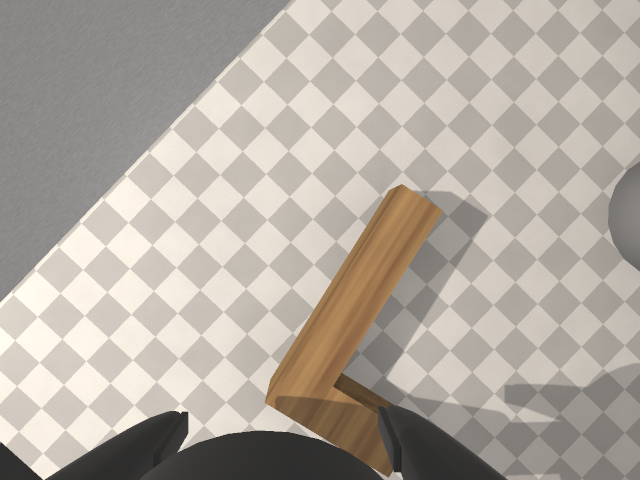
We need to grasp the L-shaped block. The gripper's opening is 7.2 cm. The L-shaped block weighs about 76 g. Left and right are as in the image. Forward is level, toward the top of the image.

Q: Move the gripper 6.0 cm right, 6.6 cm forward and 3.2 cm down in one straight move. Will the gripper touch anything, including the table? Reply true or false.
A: false
